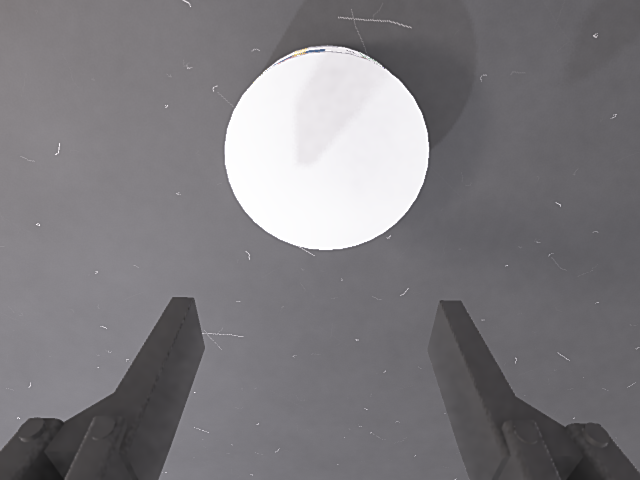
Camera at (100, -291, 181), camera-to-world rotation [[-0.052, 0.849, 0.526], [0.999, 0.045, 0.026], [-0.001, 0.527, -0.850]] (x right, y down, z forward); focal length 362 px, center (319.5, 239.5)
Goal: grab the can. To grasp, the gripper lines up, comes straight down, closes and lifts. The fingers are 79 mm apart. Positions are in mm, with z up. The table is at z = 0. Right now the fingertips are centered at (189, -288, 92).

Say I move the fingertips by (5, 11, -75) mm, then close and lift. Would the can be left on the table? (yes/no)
yes

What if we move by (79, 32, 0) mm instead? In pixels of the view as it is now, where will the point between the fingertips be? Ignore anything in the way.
(377, 454)

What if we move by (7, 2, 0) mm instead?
(322, 339)
